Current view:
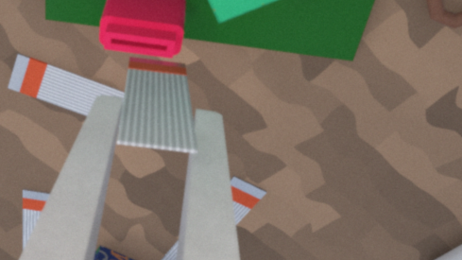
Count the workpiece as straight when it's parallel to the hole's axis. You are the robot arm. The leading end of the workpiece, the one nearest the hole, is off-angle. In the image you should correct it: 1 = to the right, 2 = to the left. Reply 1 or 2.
1
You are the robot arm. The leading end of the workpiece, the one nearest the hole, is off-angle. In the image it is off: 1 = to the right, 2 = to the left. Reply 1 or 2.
2
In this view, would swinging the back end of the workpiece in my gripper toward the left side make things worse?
No
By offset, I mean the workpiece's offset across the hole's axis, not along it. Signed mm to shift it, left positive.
5.3 mm
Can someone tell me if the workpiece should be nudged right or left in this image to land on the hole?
It should be nudged left.
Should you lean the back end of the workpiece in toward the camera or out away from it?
away
